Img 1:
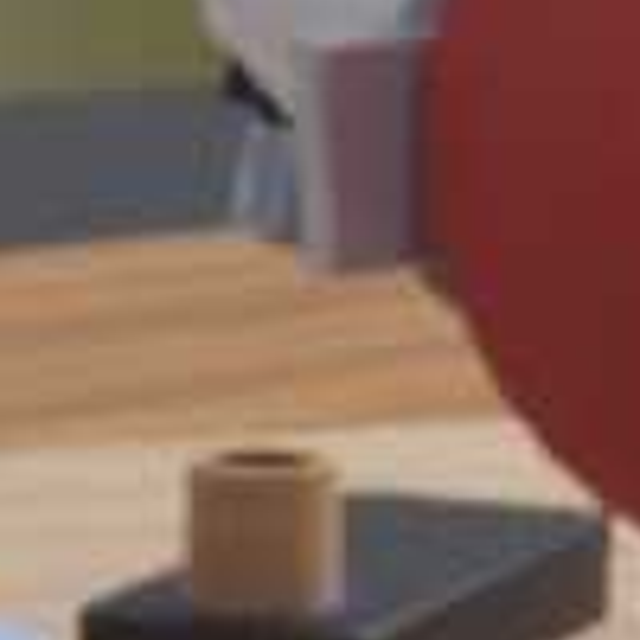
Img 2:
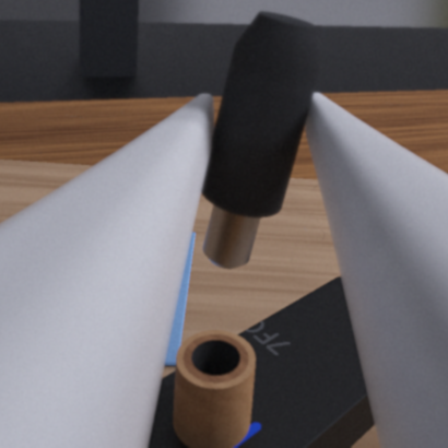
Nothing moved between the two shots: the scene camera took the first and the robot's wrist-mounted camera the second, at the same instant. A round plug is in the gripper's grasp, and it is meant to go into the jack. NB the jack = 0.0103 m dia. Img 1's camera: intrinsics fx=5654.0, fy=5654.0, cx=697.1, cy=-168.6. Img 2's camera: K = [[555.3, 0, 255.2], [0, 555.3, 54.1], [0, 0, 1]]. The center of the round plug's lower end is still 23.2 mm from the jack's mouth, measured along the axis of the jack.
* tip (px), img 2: [224, 258]
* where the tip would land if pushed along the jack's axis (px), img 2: [217, 359]

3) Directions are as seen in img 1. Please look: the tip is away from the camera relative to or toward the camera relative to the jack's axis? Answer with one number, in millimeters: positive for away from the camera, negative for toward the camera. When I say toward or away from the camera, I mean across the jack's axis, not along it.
-0.4
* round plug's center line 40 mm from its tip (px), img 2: [274, 68]
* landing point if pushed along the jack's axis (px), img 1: [269, 460]
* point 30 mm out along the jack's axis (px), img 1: [270, 178]
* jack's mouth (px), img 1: [263, 459]
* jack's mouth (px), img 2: [216, 357]

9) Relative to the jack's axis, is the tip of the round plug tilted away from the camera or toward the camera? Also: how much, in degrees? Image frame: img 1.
toward, 4°
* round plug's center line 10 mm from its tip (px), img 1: [291, 150]

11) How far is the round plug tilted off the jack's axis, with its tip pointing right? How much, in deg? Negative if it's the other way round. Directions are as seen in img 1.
-9

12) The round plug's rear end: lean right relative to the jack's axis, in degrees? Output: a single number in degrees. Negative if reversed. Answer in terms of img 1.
+9
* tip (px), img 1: [274, 243]
